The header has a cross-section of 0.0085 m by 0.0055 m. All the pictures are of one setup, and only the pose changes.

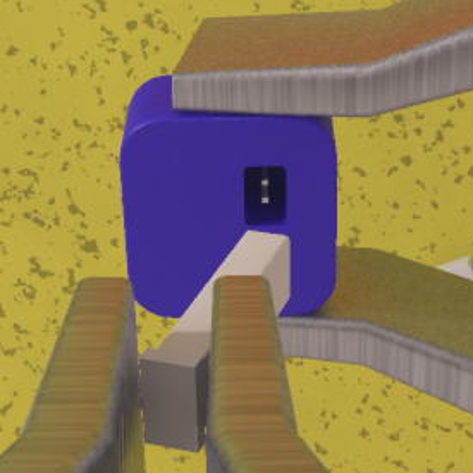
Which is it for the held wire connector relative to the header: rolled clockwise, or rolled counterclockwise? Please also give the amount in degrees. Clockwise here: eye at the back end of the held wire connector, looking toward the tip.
0 degrees
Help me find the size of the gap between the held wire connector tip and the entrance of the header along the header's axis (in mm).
28 mm

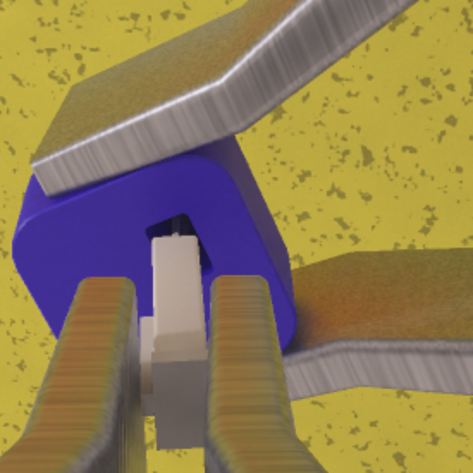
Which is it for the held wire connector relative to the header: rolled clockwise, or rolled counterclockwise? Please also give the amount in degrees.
clockwise, 22 degrees
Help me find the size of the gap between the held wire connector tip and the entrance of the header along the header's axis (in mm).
7 mm

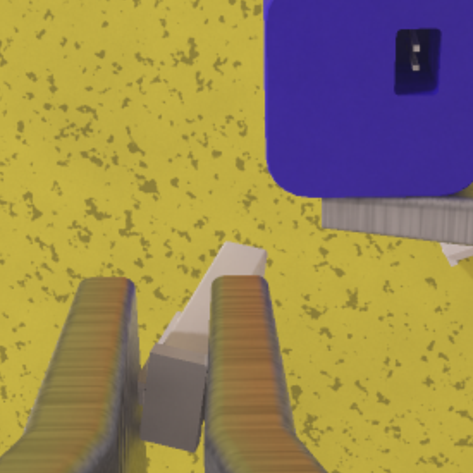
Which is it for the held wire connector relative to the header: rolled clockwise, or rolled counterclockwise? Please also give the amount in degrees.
clockwise, 9 degrees
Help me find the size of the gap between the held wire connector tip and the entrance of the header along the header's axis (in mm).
25 mm

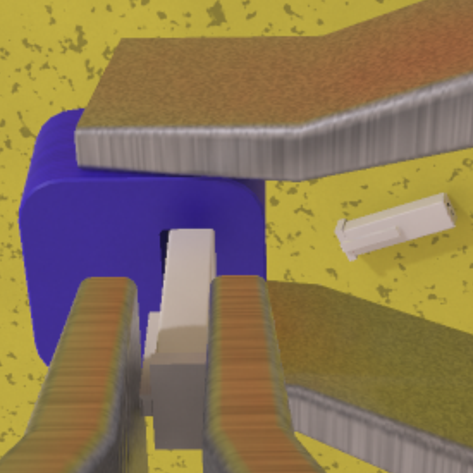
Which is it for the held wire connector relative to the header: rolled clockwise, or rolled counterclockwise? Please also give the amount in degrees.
0 degrees
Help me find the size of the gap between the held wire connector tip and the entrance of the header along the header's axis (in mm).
4 mm

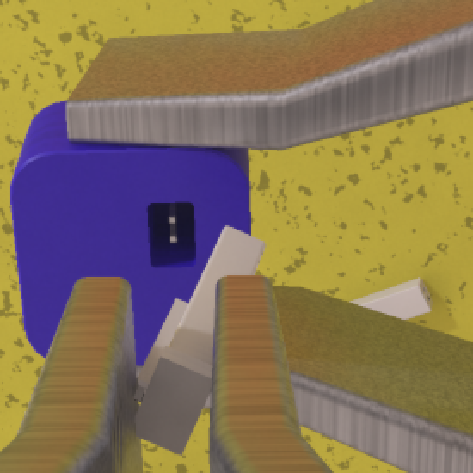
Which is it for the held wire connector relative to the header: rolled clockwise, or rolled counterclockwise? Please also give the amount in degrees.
clockwise, 22 degrees
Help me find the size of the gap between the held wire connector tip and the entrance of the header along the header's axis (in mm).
10 mm

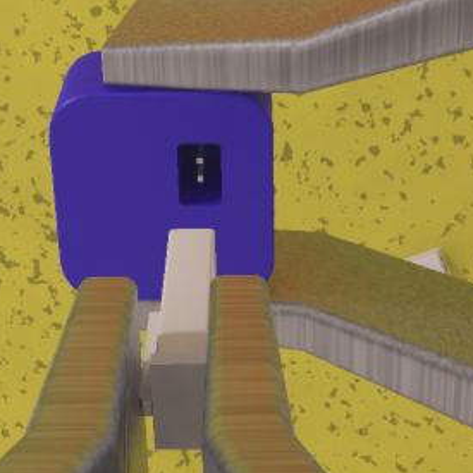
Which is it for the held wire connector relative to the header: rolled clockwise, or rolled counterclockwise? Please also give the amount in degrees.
0 degrees
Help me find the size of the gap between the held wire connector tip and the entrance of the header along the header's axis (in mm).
23 mm

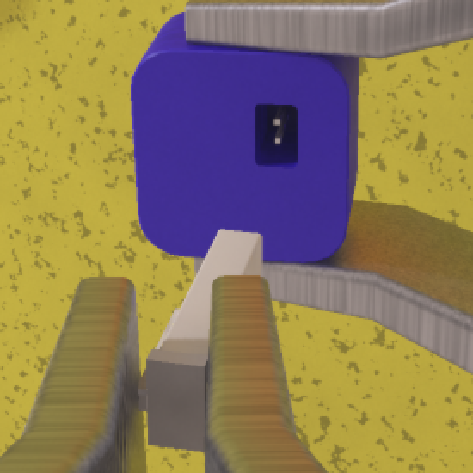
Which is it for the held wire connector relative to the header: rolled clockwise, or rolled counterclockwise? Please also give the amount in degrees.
clockwise, 2 degrees
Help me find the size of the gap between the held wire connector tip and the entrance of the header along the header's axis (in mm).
28 mm
